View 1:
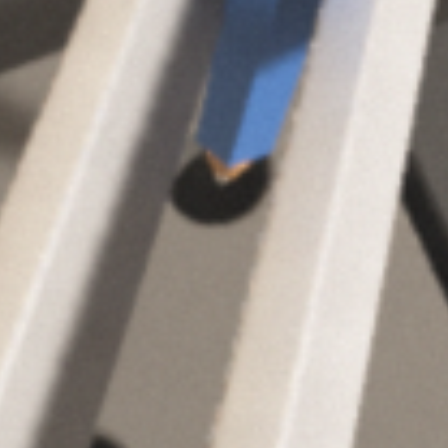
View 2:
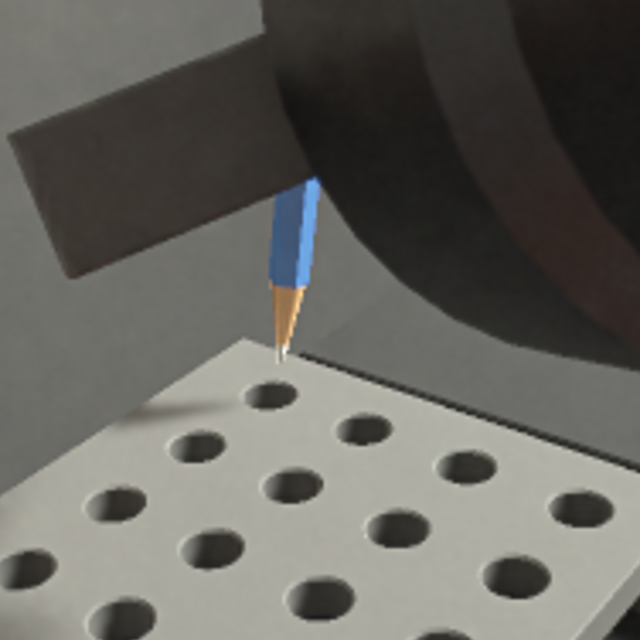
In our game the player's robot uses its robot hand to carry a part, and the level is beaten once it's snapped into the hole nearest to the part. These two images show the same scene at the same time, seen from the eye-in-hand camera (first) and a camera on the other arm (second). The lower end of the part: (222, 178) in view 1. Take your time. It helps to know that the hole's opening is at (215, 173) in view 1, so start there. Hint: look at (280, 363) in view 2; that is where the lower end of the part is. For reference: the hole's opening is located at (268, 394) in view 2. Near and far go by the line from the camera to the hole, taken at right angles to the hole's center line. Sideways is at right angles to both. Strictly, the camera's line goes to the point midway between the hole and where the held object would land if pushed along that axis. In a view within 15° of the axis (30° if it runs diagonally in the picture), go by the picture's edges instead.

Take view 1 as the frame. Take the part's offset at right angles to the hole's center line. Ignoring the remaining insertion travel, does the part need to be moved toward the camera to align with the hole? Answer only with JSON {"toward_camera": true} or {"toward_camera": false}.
{"toward_camera": false}

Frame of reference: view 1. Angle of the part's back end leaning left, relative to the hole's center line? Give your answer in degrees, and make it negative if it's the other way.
-7

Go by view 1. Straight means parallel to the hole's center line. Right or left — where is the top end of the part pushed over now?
It is pushed over to the right.
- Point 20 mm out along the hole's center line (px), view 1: (199, 105)
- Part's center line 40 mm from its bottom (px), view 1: (266, 23)
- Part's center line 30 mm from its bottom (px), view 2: (295, 203)
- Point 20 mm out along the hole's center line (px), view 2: (264, 296)
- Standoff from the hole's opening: 7.4 mm
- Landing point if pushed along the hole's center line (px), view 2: (281, 399)
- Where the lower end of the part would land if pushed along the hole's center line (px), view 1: (227, 201)

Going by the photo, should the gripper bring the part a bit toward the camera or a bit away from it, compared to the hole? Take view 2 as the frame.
A bit away from the camera, 1.8 mm.
